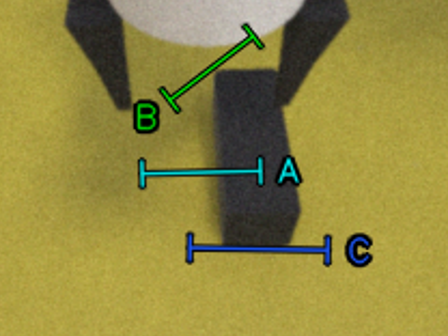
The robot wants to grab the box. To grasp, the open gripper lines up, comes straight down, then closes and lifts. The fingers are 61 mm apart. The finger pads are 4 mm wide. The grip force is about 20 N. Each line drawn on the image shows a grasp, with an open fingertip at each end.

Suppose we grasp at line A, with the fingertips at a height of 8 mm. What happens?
A finger hits the box on the way in.
